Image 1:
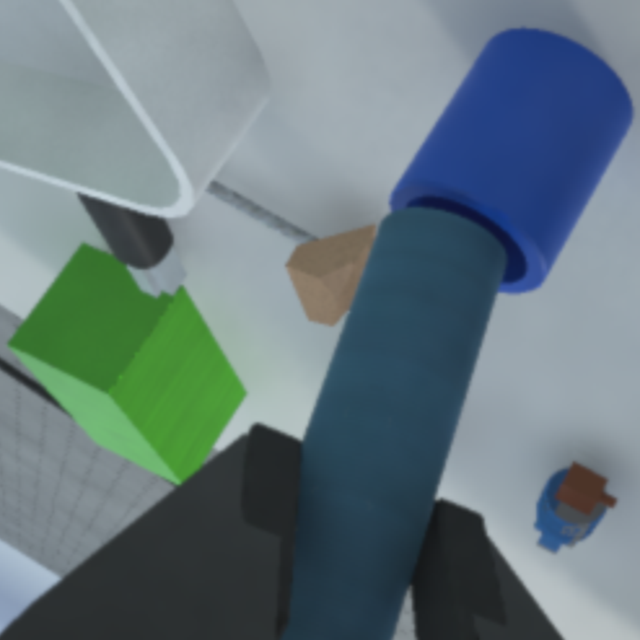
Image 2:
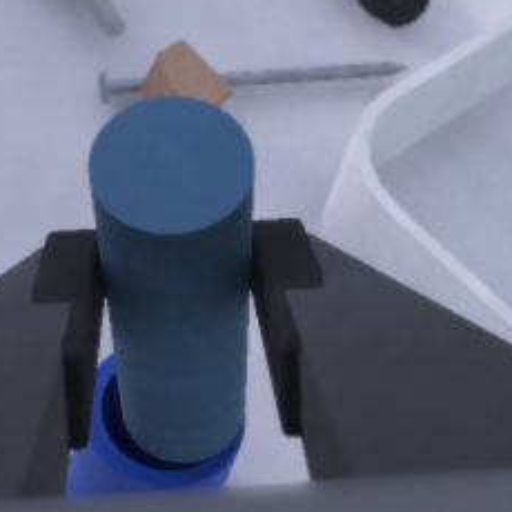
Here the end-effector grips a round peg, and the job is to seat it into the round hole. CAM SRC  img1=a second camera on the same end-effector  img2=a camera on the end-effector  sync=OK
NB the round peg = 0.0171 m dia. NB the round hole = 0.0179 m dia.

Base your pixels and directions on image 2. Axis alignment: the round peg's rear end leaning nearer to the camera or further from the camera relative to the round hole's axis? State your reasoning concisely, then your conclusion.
If it were straight, the round peg would be seen about 31° from end-on
It's seen about 24° from end-on
Its rear end leans 31 - 24 = 7° nearer to the camera, so its leading end points further from the camera
Final answer: Nearer
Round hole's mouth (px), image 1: [464, 241]
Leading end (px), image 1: [442, 245]
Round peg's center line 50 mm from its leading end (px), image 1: [318, 619]
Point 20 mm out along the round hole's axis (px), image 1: [390, 366]
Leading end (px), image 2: [183, 402]
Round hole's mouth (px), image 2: [165, 410]
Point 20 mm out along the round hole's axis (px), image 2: [189, 331]
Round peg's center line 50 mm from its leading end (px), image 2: [173, 203]
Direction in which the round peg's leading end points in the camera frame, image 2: [0.01, 0.64, 0.76]
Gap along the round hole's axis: 2.3 mm
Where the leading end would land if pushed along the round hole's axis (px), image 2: [181, 410]
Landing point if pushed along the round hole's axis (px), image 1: [450, 231]
